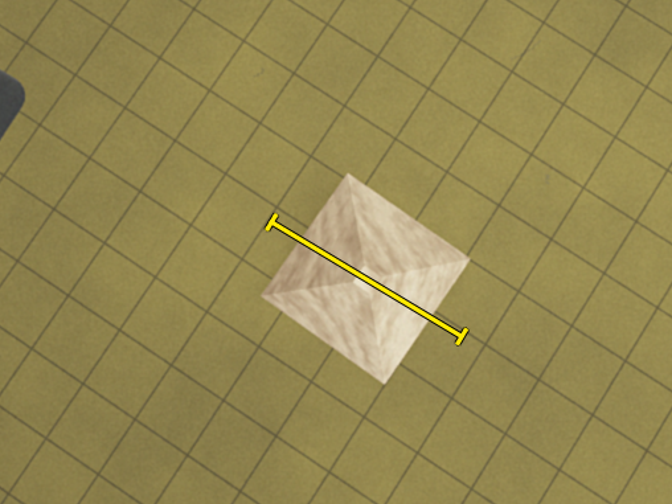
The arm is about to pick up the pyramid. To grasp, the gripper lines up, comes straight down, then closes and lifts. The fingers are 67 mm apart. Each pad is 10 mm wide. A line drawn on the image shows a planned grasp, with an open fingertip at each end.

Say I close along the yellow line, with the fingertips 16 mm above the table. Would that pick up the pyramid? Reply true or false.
false
